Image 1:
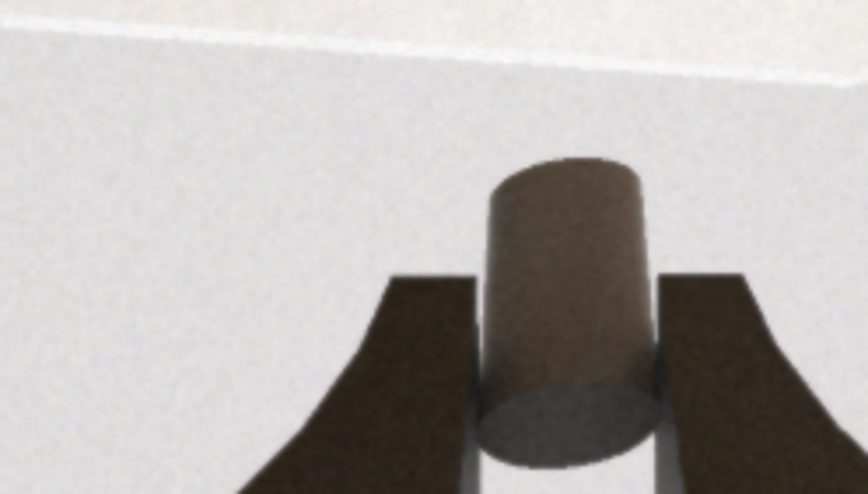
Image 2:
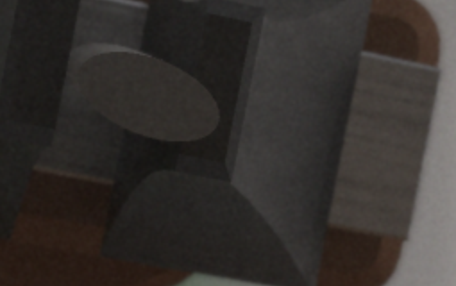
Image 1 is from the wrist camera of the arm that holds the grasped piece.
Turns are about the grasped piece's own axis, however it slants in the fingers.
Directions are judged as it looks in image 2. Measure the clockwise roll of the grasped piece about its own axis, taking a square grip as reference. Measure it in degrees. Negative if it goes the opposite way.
10
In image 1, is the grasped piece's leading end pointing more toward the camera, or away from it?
Away
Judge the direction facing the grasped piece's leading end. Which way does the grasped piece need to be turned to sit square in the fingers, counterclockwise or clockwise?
Counterclockwise
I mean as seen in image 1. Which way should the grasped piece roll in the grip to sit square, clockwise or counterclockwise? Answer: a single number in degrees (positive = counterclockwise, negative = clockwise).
-10
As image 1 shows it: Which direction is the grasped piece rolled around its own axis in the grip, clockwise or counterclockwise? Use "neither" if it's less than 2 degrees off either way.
Counterclockwise
